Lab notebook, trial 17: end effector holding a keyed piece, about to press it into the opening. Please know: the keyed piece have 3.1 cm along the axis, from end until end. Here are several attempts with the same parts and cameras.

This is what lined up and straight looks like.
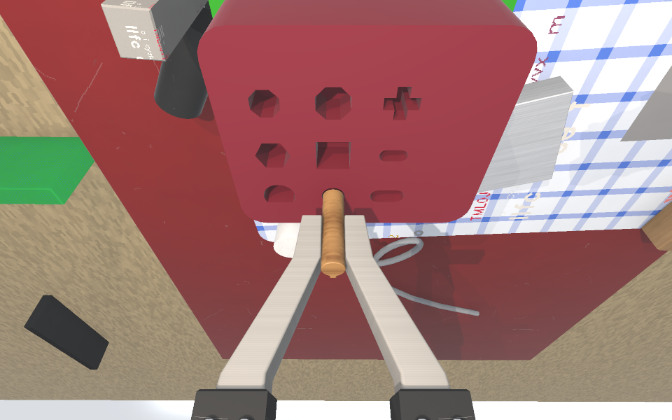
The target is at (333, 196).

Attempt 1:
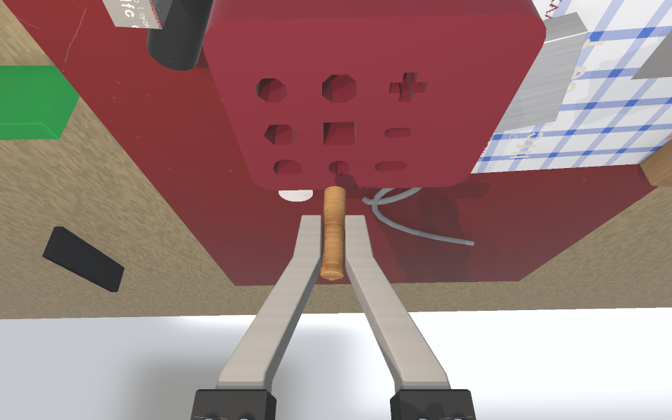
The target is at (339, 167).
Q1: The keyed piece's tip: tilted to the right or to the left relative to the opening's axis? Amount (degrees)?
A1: 3° right
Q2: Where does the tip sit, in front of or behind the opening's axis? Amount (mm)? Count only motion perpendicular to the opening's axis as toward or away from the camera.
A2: 3 mm in front
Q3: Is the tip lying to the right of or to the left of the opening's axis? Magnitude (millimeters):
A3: 2 mm left

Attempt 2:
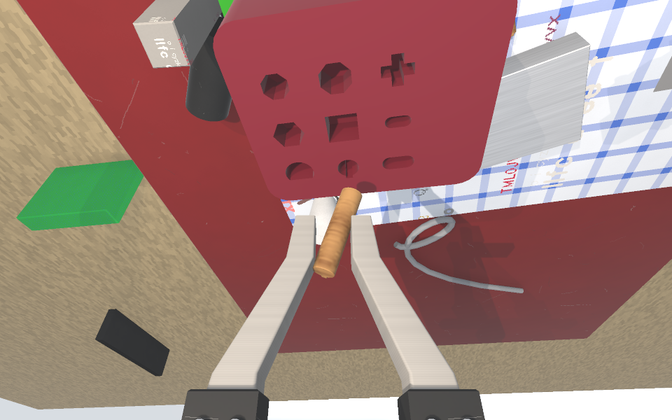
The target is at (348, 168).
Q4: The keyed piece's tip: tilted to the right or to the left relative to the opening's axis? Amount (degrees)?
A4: 19° right
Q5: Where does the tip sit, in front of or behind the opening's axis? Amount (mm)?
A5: 3 mm in front
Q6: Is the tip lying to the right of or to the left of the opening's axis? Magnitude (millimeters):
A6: 1 mm right

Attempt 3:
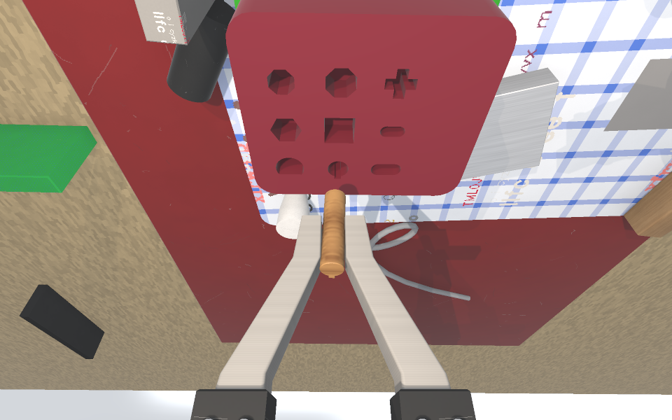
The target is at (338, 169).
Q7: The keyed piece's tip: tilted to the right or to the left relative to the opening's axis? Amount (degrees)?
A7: 2° right
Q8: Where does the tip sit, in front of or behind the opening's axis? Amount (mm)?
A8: 4 mm in front
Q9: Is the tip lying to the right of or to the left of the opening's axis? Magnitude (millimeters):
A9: 1 mm left

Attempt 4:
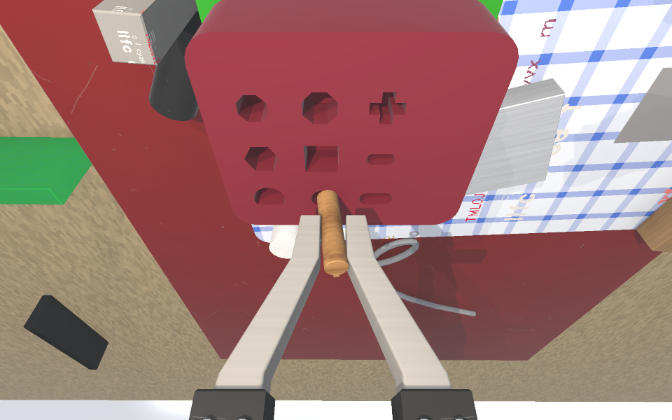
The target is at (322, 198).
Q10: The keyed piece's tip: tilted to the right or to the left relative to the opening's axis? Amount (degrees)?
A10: 6° left
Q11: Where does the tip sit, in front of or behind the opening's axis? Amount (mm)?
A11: 1 mm in front
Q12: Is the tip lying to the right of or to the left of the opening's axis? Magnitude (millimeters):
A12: 2 mm right

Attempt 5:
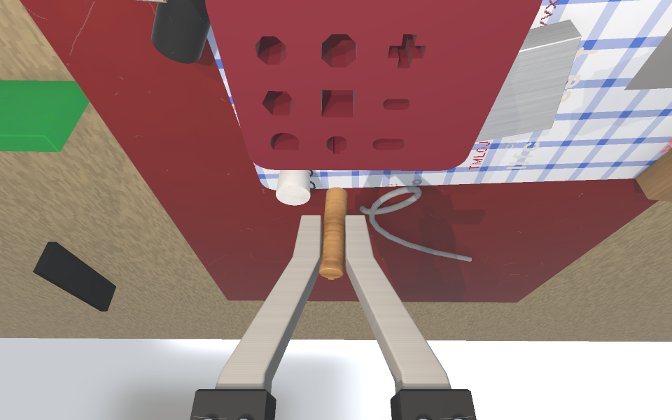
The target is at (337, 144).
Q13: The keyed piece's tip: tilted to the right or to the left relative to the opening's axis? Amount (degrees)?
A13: 4° right
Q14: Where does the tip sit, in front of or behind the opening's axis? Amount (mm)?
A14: 5 mm behind
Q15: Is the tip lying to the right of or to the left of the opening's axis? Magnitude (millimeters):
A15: 0 mm

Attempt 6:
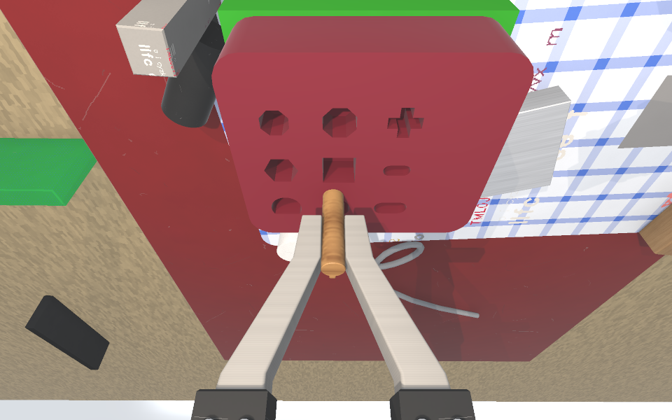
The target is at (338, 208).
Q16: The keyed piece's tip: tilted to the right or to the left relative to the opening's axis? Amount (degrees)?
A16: 0°
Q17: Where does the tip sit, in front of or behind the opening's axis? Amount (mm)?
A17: 7 mm in front
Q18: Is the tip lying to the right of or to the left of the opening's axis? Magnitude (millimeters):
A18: 2 mm left

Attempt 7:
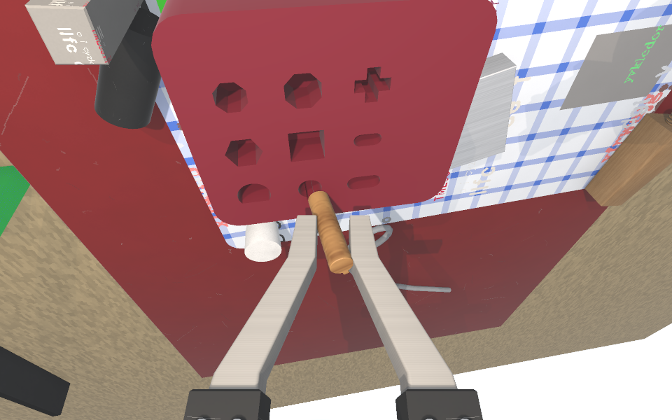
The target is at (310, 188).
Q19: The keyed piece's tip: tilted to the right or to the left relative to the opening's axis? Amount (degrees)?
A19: 6° left
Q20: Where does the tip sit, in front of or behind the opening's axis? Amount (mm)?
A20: 5 mm behind
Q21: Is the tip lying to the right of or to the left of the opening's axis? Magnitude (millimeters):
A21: 2 mm right
